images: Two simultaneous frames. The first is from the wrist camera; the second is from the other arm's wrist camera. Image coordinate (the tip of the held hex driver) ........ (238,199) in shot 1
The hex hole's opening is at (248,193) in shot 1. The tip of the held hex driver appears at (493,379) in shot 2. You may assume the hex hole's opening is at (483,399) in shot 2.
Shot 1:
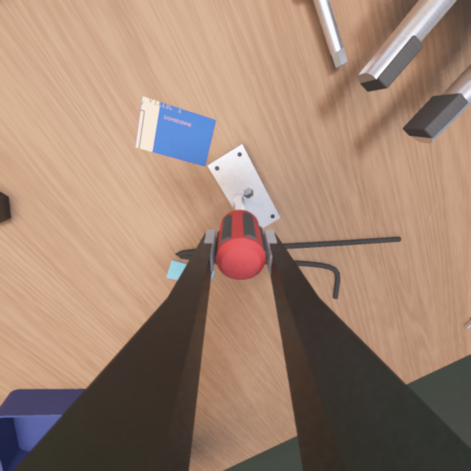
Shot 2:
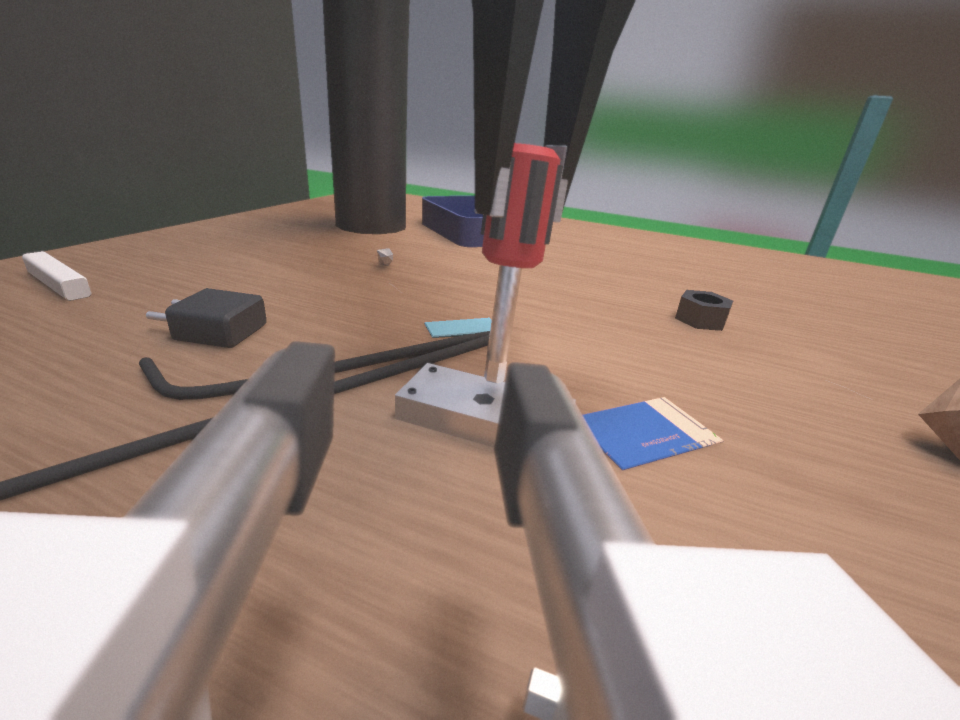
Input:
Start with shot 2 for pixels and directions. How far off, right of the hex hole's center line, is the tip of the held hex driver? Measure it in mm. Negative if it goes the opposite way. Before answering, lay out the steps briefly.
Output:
Leading end at (493,379), hex hole at (483,399)
Gap along the axis ≈ 4.5 mm
Pushed straight in, it lands at (492,388)
Its miss has a component of 8.0 px right
Scale that way ≈ 2.25 px/mm
Offset = 8.0 / 2.25 = 3.6 mm
=> 3.6
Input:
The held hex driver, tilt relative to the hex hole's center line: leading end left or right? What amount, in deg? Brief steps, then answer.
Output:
Leading end at (493,379)
50 mm back along its center line: (510,268)
If it were straight, that would be at (504,272)
The difference has a component of 5.8 px right
At about 2.46 px/mm, that's 5.8 / 2.46 = 2.4 mm
Its rear end leans asin(2.4 / 50) = 3° that way, so its leading end points left
=> Left, 3°
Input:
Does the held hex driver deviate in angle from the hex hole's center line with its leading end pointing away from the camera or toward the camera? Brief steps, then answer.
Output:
If it were straight, the held hex driver would be seen about 60° from end-on
It's seen about 68° from end-on
Its rear end leans 68 - 60 = 8° away from the camera, so its leading end points toward the camera
=> Toward
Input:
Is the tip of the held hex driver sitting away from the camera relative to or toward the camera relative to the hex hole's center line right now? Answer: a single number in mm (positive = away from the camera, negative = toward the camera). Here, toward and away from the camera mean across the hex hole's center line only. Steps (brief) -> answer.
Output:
Shot 2: leading end at (493,379), hex hole at (483,399)
Shot 1: leading end at (238,199), hex hole at (248,193)
Let g be the gap along the axis, d the offset away from shot 2's camera, and s the offset to the right in shot 2
s ≈ 3.6 mm
In shot 2 it looks 9.0 mm out along the axis: 0.84 g + 0.54 d - 0.01 s = 9.0
In shot 1 it looks -9.9 mm across the axis (right is positive): -0.99 d - 0.1 s = -9.9
Solving: g = 4.6 mm, d = 9.6 mm
=> 9.6
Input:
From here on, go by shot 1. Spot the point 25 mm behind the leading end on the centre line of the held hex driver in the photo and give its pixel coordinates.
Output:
(239,210)
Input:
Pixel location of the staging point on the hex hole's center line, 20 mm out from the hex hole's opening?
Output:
(253,198)
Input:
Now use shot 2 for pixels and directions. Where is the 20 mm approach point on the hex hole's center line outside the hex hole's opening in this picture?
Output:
(487,358)
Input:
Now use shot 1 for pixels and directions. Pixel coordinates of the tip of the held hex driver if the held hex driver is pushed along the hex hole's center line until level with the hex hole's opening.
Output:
(237,198)
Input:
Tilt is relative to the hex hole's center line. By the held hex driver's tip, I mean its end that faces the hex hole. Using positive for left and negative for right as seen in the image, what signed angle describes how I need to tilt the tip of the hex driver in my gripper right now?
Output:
8°
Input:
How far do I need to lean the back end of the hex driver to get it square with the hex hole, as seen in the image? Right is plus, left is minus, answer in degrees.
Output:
8°
